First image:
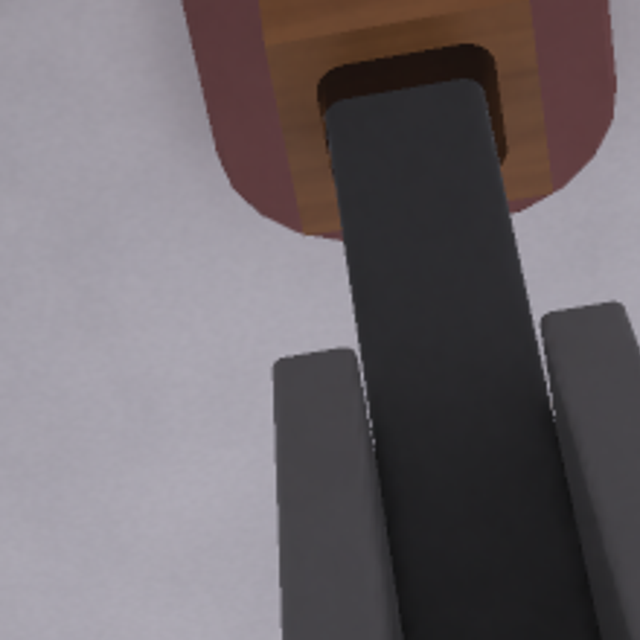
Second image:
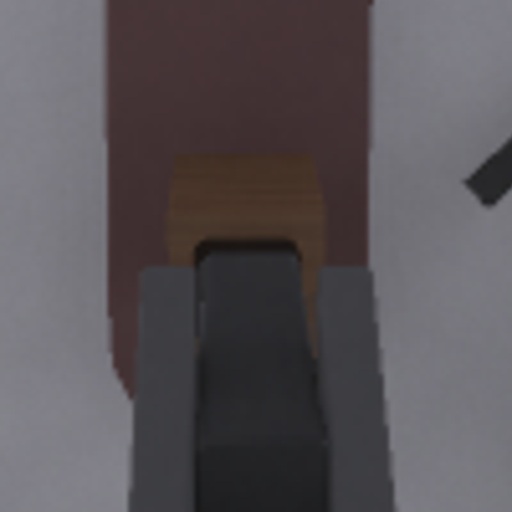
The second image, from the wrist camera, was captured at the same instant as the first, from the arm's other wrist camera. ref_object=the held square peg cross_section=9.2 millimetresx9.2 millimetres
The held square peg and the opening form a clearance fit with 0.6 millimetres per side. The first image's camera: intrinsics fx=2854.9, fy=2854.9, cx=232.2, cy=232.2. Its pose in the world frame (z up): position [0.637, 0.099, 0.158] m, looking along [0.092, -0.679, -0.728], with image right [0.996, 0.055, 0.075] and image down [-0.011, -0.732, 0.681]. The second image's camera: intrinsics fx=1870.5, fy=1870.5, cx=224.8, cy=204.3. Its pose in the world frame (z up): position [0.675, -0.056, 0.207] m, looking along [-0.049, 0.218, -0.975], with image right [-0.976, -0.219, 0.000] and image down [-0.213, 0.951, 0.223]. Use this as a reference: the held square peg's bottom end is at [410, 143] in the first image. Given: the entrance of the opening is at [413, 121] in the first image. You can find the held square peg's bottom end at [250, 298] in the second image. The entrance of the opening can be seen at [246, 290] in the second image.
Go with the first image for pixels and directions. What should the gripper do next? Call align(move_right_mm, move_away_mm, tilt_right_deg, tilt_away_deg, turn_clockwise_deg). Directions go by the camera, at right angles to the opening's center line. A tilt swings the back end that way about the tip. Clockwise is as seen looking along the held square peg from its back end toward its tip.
align(0.4, 0.2, 0, 0, 0)

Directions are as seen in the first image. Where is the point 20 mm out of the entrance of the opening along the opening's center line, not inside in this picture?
[458, 366]

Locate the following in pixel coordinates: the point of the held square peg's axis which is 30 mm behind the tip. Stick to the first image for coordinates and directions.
[482, 538]

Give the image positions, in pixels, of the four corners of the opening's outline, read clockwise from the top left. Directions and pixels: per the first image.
[311, 70], [492, 38], [510, 171], [337, 201]

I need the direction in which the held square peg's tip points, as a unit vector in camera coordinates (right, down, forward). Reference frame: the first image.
[-0.07, -0.68, 0.73]

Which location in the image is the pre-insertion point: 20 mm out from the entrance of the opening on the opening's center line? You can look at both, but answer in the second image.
[249, 353]

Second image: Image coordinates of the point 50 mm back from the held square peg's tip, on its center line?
[260, 492]

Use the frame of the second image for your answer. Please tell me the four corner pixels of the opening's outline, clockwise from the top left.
[192, 238], [301, 238], [300, 342], [192, 342]

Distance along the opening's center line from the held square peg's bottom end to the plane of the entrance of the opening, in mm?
2.0 mm

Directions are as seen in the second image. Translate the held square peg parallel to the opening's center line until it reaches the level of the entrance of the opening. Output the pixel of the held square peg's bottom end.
[250, 292]

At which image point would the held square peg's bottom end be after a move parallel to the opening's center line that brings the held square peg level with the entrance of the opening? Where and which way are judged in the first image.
[406, 120]
